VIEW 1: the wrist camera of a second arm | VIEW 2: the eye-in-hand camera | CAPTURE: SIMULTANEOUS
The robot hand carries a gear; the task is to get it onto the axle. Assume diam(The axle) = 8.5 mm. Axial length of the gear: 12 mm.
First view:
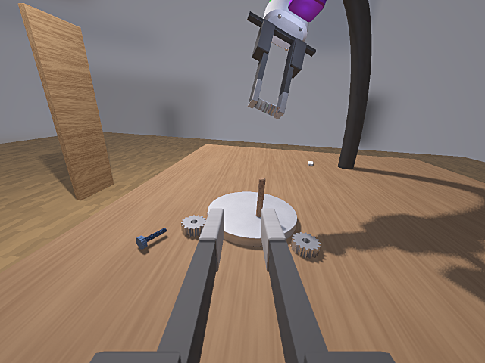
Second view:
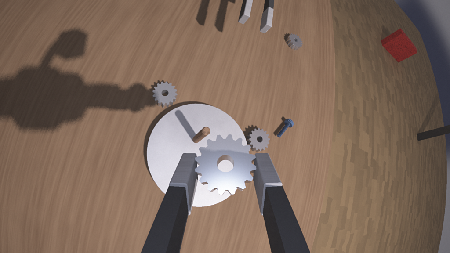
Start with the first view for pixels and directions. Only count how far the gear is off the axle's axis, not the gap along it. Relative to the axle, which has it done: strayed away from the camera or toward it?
away
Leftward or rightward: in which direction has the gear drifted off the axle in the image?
Leftward
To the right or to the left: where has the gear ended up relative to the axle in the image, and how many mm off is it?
To the left, 4.1 mm
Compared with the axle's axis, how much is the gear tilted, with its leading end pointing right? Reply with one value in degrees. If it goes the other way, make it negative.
-20
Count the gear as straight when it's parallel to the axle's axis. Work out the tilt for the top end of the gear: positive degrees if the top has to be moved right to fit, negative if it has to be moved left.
-20°
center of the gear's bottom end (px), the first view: (265, 112)
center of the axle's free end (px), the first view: (262, 178)
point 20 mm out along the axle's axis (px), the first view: (263, 163)
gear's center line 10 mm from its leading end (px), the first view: (268, 104)
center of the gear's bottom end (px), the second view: (225, 167)
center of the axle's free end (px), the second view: (206, 130)
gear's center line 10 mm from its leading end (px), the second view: (225, 164)
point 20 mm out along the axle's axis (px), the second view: (211, 126)
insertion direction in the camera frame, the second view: [-0.32, 0.23, 0.92]
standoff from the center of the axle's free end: 79.3 mm
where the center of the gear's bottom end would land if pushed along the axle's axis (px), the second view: (198, 170)
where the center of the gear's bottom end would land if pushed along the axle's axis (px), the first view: (260, 169)
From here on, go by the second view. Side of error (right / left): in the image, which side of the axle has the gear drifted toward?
Left
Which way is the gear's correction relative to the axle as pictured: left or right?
Right
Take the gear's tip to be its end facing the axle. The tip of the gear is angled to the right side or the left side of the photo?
It is angled to the right side.
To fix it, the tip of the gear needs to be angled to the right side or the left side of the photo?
It needs to be angled to the left side.
